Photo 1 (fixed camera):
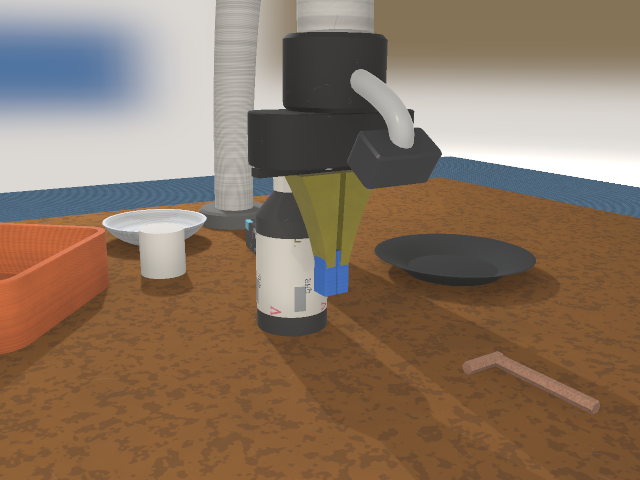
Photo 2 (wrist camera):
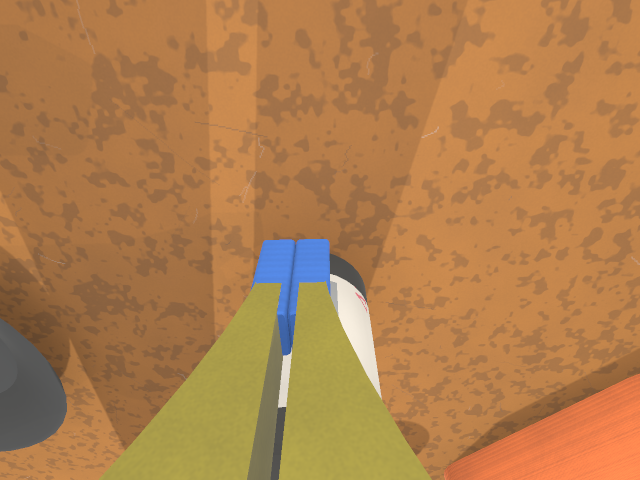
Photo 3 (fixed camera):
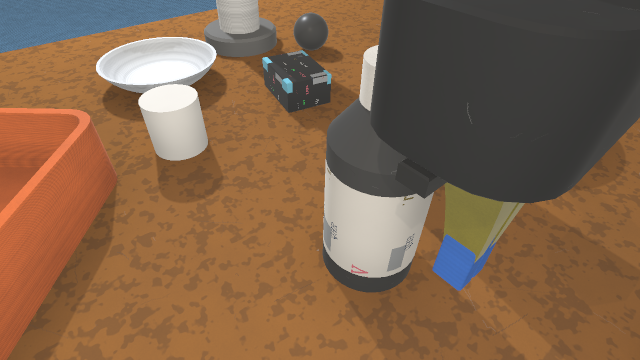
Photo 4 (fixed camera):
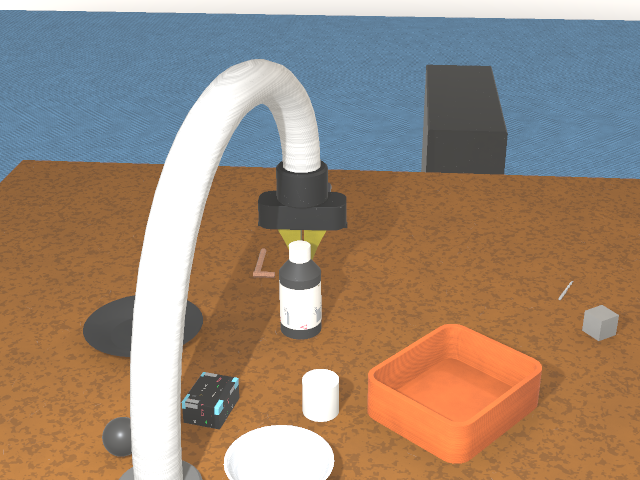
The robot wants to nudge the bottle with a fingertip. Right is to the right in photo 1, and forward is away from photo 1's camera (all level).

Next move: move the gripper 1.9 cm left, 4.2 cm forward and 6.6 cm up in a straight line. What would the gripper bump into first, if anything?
The bottle
